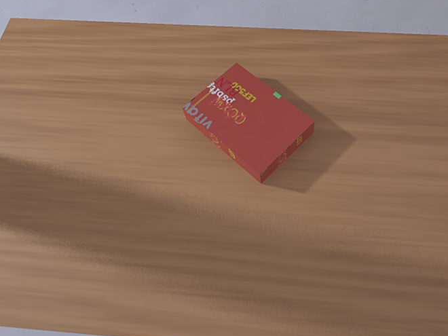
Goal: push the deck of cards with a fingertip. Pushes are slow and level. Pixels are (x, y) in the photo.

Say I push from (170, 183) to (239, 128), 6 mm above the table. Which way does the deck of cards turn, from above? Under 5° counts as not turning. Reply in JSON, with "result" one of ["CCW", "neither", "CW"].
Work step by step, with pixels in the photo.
In the photo, it goes mostly right.
The center of mass is at (248, 120).
The push's line passes through the center of mass.
Pushing right, through the center of mass, slides it with almost no turn.
Answer: {"result": "neither"}
